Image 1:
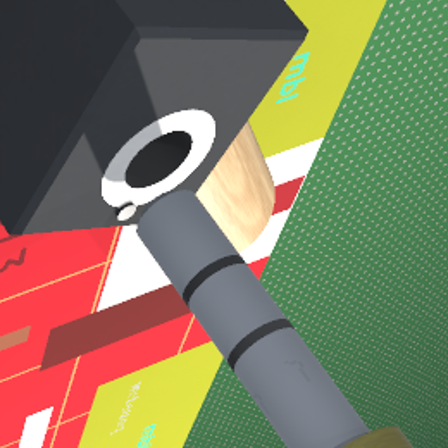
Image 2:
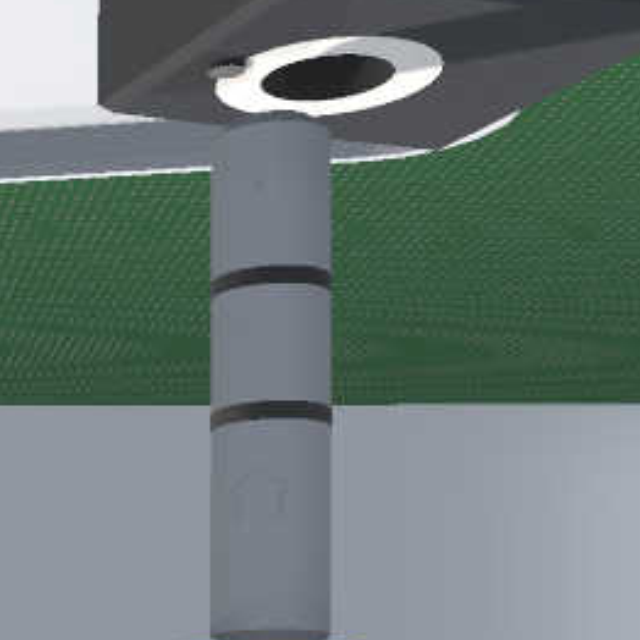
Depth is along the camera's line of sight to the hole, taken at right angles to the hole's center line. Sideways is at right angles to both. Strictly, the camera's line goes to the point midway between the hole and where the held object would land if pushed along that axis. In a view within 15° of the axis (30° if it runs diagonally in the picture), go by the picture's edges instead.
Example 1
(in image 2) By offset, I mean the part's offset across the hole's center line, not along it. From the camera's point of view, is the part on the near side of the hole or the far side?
The near side.
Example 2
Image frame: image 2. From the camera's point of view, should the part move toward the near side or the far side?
Toward the far side.
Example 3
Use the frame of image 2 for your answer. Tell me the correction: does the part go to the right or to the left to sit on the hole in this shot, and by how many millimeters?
To the right, 3.0 millimeters
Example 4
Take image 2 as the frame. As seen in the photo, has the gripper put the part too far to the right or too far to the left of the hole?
It has put it too far to the left.
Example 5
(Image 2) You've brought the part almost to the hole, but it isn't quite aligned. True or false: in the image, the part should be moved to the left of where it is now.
False
